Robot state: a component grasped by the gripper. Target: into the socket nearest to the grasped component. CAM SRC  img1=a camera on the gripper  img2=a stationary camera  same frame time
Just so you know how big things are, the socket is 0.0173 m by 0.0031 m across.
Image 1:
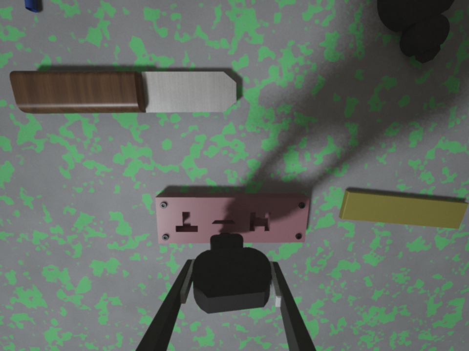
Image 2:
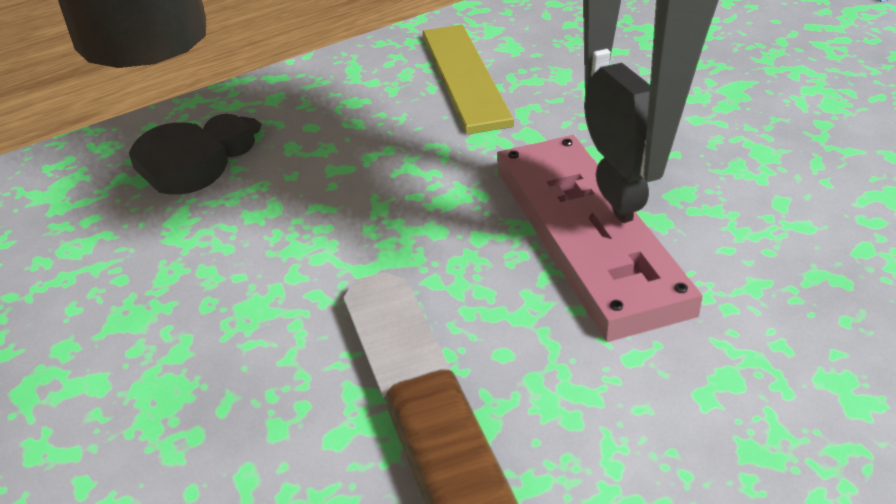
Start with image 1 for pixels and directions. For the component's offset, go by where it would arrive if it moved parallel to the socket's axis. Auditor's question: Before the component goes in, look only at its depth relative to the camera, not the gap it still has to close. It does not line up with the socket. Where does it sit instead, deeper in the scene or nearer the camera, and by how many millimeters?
Deeper in the scene, 9 mm

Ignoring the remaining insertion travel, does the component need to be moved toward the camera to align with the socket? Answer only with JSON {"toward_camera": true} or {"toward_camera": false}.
{"toward_camera": true}

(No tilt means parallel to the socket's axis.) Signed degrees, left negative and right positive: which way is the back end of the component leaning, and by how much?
+5°

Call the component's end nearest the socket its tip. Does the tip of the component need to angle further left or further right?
Further right
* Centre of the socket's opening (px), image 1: (223, 221)
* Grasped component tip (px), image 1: (224, 233)
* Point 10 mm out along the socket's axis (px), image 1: (223, 228)
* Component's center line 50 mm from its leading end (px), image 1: (233, 287)
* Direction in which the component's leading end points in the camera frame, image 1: [-0.14, -0.23, 0.96]
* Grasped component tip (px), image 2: (619, 219)
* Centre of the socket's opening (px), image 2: (598, 226)
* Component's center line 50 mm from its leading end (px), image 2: (626, 100)
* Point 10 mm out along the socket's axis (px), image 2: (600, 205)
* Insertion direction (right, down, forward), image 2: [0.05, 0.76, 0.65]
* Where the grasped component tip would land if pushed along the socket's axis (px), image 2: (619, 219)
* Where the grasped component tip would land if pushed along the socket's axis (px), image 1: (224, 233)
